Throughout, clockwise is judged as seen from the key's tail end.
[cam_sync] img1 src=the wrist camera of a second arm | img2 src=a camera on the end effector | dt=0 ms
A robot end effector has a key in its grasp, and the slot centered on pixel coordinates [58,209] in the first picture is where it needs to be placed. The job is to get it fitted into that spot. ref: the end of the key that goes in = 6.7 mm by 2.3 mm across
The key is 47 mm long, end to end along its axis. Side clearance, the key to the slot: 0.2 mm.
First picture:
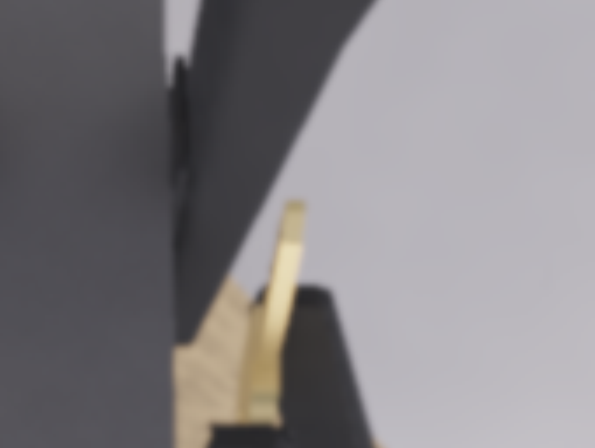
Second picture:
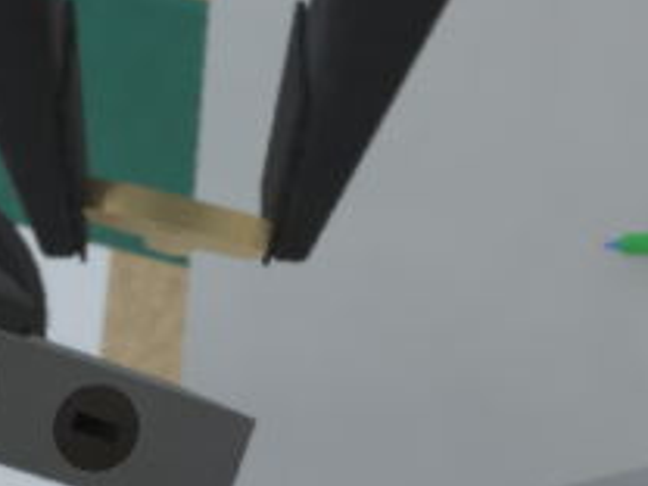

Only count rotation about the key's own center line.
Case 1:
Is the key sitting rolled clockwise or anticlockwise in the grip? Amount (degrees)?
13 degrees clockwise
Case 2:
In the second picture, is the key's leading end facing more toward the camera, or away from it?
away
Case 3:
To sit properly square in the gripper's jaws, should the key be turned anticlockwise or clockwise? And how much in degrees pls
13 degrees anticlockwise
